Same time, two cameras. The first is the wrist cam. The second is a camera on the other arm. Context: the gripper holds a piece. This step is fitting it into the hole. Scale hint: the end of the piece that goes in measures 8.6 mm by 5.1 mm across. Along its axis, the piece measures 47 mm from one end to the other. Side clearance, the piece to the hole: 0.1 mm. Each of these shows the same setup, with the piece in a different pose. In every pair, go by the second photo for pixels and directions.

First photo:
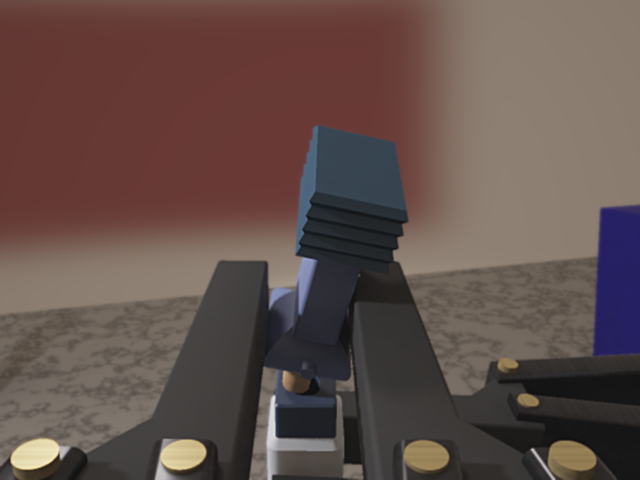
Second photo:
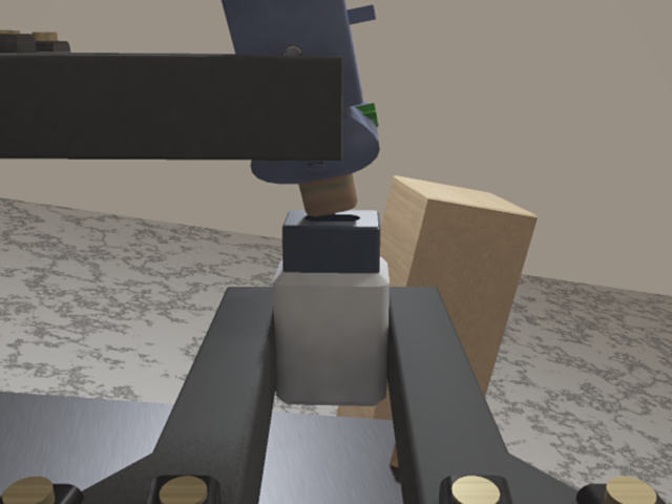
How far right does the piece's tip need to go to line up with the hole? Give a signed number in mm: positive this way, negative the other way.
0.1
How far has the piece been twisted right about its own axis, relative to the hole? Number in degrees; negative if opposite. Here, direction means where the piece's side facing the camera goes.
0
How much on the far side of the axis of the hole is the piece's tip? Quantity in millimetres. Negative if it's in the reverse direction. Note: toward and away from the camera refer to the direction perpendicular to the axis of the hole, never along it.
2.0
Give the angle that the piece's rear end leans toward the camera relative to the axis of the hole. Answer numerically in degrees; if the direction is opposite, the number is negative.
12
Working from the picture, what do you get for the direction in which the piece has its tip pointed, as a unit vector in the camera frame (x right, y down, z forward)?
[0.20, 0.86, 0.46]
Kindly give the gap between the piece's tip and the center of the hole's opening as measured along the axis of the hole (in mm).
1.2 mm

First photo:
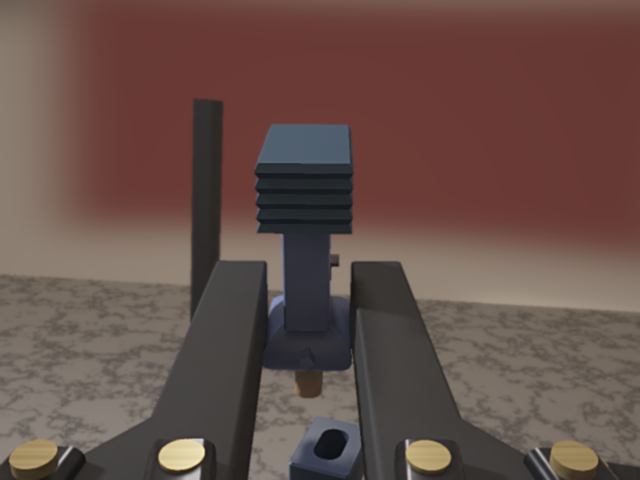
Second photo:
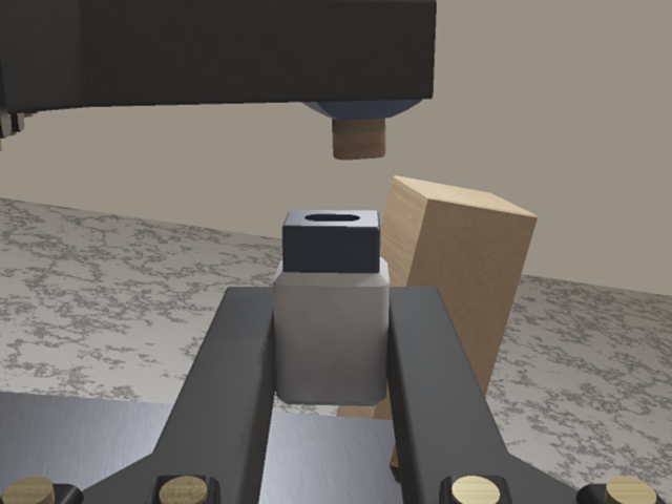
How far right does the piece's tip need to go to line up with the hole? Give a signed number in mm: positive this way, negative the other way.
-4.2
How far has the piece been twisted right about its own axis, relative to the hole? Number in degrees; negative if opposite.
18
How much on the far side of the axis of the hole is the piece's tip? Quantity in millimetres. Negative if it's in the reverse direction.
5.9
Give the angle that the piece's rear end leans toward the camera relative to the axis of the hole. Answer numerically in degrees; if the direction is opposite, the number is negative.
0
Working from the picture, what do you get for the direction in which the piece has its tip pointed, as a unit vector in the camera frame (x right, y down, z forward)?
[0.03, 0.96, 0.27]
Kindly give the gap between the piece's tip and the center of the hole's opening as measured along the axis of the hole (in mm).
8.8 mm

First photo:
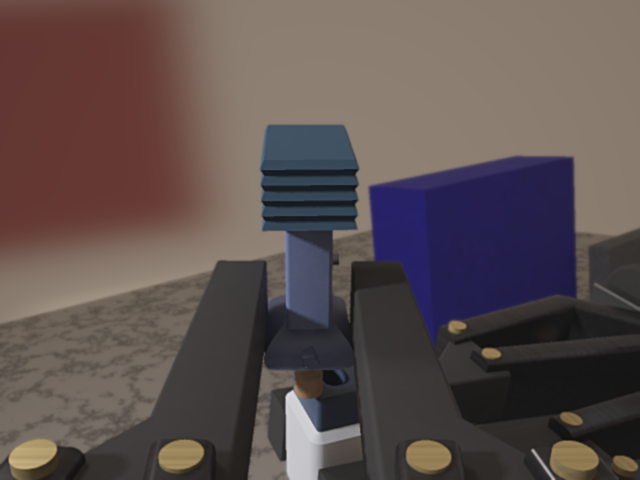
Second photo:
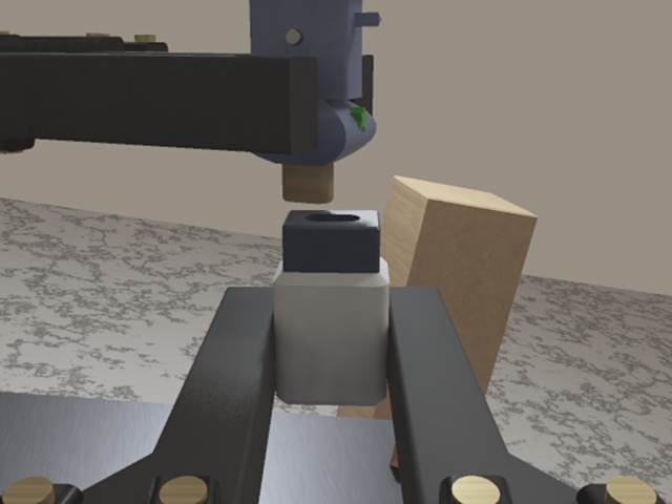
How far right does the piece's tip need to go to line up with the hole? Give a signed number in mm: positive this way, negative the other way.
4.0
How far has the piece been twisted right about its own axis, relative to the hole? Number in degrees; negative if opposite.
-18
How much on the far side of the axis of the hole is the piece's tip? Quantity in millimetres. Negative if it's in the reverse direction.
6.8
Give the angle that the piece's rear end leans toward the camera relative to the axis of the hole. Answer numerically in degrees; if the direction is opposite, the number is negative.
0
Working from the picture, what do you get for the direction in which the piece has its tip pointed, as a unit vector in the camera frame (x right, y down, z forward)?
[0.00, 0.96, 0.27]
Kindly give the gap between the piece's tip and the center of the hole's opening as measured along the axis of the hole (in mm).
1.4 mm
